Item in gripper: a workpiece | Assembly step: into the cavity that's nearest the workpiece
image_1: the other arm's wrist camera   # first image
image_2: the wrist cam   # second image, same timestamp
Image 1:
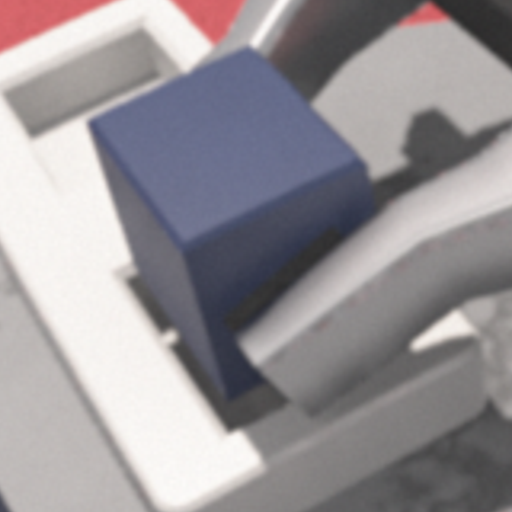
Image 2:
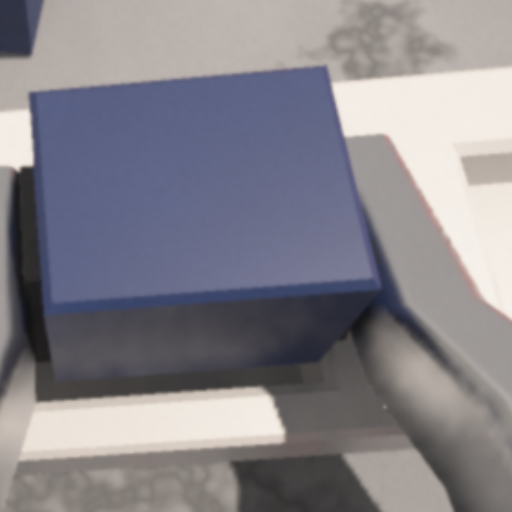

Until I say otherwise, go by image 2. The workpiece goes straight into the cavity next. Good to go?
Yes. It's lined up and straight, so slide it straight in.
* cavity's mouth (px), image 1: (261, 299)
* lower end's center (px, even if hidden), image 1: (257, 293)
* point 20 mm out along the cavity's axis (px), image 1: (237, 206)
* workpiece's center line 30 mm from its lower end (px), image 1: (221, 150)
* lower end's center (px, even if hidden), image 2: (172, 277)
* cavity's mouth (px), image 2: (163, 278)
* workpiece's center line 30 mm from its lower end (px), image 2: (191, 191)
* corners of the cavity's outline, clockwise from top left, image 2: (19, 188), (283, 166), (326, 379), (32, 400)
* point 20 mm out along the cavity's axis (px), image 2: (174, 225)
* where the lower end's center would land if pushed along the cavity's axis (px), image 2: (172, 278)
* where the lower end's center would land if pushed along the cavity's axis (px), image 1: (258, 294)
